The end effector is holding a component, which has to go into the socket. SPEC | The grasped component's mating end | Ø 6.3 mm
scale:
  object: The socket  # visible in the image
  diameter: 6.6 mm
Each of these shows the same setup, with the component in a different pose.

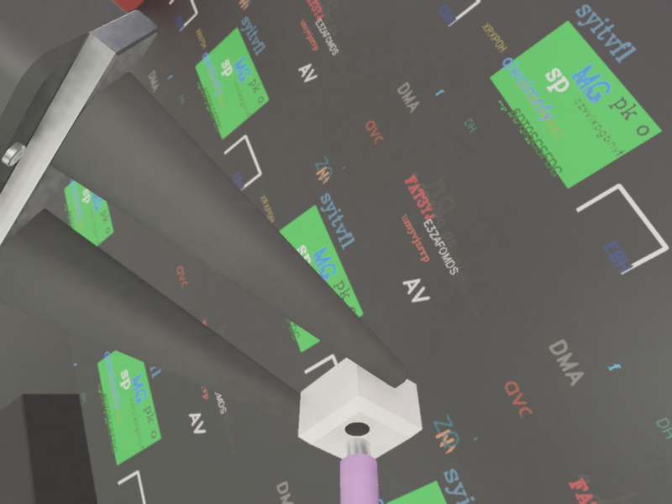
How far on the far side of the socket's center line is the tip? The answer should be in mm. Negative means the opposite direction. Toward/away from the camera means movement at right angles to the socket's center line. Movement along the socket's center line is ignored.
0.0

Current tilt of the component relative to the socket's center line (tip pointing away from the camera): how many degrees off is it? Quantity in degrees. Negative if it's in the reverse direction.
0

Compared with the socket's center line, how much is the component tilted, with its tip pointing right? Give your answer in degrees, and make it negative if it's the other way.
0
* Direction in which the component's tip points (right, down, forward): [0.00, -0.64, 0.77]

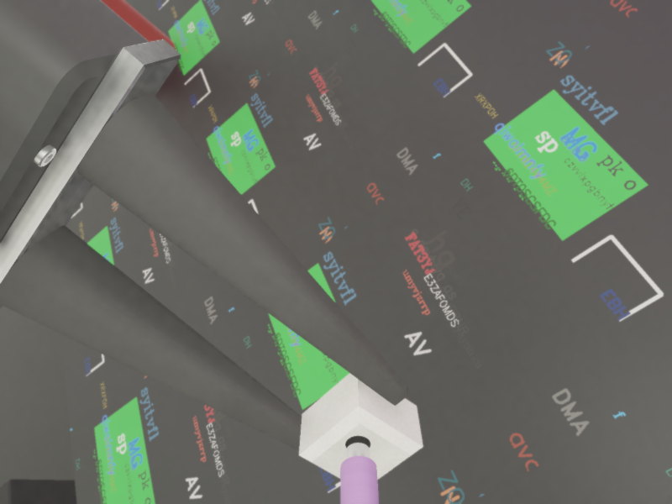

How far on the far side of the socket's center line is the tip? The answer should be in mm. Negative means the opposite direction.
0.0

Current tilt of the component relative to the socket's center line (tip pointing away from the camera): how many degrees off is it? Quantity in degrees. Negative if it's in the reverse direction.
0

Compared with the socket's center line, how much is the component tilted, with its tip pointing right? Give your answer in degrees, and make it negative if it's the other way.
0
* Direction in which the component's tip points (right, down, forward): [0.01, -0.51, 0.86]

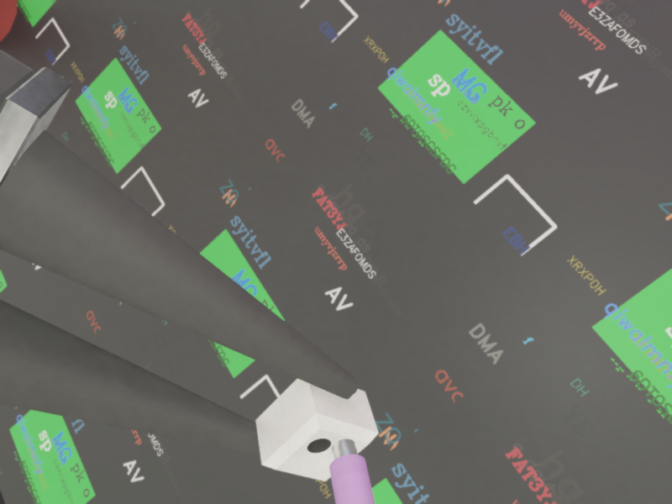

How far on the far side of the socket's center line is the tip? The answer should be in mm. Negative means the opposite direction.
-6.4

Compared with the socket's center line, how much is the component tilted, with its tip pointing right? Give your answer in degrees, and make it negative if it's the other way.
+3
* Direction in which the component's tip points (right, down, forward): [-0.17, -0.61, 0.77]

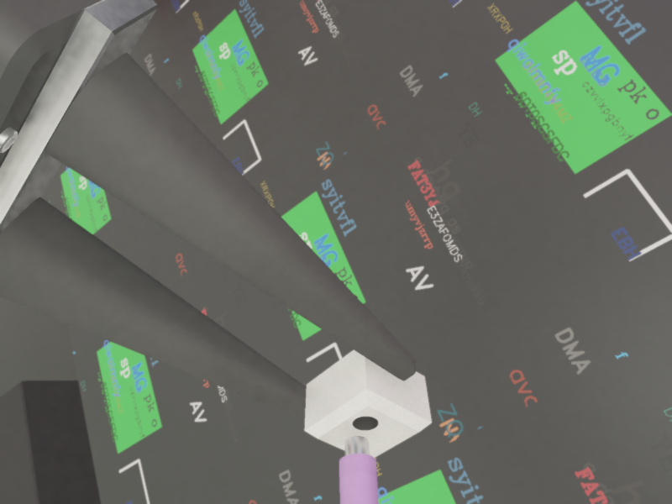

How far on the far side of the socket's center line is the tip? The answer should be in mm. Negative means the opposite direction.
+3.1

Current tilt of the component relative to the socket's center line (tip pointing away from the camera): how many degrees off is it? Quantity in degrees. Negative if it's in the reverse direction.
-3

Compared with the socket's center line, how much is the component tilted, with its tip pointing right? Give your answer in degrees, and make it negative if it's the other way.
0
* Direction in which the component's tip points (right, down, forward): [-0.01, -0.69, 0.72]

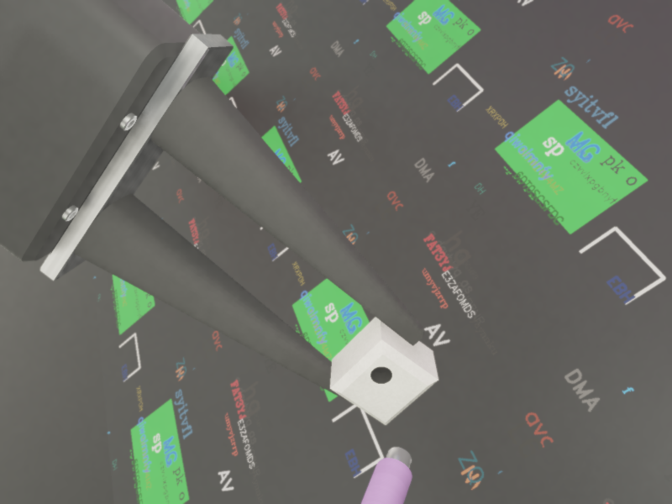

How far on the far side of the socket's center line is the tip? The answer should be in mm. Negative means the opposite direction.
+2.9

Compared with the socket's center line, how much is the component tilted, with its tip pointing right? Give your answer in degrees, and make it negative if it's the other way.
+20
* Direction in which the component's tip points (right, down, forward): [0.37, -0.44, 0.82]

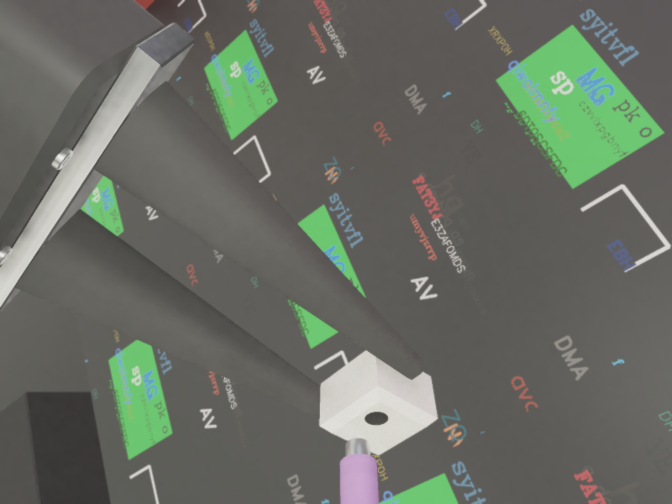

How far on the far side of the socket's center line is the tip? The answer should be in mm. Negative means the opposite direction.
-4.8

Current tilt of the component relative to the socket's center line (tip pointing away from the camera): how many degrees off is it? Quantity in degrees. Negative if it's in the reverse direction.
0

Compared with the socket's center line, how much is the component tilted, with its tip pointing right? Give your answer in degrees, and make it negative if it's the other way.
0
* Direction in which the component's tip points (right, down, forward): [0.00, -0.63, 0.77]

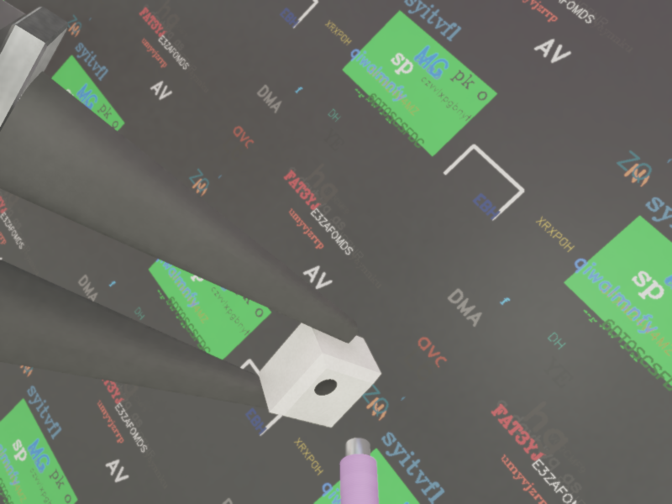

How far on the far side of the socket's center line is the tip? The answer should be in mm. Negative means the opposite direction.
+3.5

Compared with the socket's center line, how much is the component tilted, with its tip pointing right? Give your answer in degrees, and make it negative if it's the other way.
+18
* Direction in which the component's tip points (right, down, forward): [0.00, -0.63, 0.77]

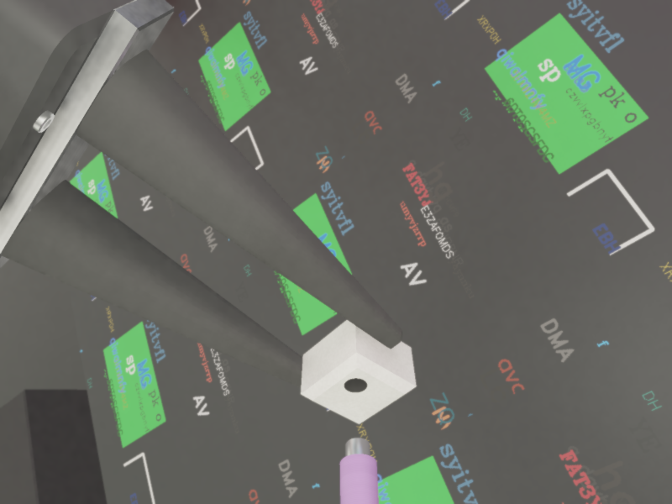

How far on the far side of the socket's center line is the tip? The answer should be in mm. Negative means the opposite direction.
0.0

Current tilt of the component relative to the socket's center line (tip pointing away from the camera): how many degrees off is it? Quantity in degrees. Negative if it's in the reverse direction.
0

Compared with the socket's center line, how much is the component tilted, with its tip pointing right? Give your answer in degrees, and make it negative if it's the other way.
0
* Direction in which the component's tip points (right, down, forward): [0.00, -0.63, 0.77]
